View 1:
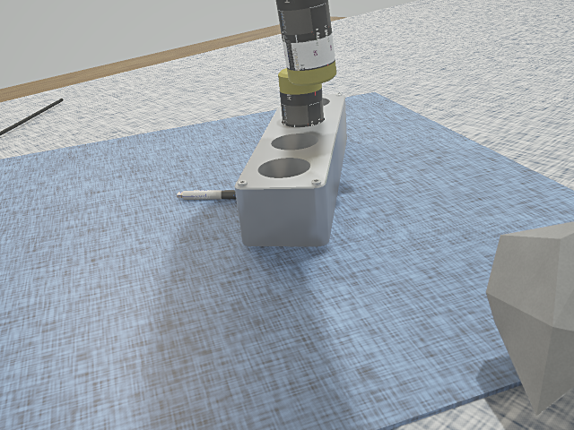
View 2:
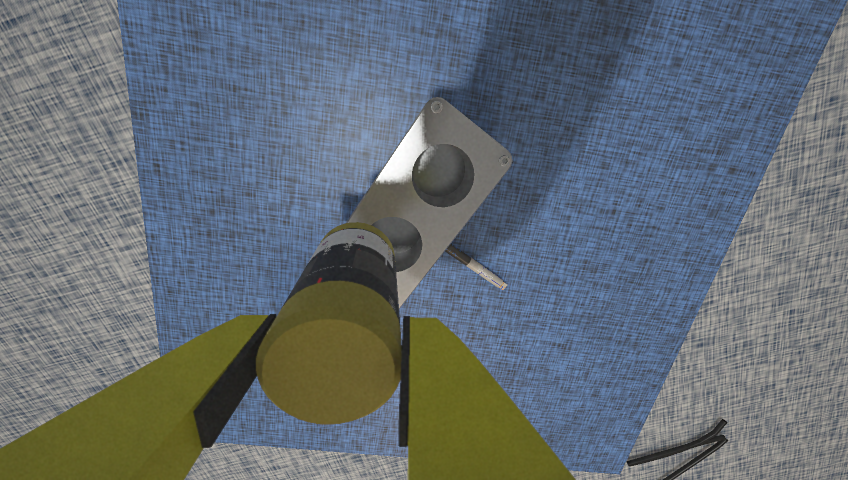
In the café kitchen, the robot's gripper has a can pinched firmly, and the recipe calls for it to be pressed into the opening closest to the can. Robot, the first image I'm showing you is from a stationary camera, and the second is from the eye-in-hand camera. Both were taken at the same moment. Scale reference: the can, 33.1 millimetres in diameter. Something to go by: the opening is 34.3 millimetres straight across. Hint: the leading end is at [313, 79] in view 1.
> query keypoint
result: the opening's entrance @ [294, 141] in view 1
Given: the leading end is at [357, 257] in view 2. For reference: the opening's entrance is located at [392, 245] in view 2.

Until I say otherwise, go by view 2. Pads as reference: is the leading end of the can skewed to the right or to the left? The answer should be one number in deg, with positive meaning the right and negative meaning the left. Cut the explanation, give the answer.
-5
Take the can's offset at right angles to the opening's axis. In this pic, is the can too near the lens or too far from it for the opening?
Too near
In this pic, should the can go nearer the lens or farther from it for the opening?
Farther
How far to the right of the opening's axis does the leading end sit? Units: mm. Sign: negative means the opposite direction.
-15.4
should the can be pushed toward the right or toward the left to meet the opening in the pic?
toward the right
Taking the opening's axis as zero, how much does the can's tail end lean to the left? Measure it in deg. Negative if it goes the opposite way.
-4
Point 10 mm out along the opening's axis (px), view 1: [293, 128]
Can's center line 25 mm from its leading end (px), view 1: [307, 42]
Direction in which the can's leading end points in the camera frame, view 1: [0.16, 0.87, 0.48]
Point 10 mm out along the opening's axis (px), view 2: [391, 251]
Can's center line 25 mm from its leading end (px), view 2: [351, 282]
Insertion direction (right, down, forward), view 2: [-0.04, -0.32, 0.95]
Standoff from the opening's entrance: 44.7 mm
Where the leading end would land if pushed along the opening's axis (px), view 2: [369, 228]
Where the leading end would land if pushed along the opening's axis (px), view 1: [317, 141]
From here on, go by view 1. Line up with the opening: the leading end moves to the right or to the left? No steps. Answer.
Left
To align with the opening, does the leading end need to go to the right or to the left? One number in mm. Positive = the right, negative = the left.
-16.2
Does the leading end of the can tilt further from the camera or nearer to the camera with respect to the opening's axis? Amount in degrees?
2° further
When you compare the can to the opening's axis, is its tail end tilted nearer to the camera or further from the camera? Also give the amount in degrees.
2° nearer
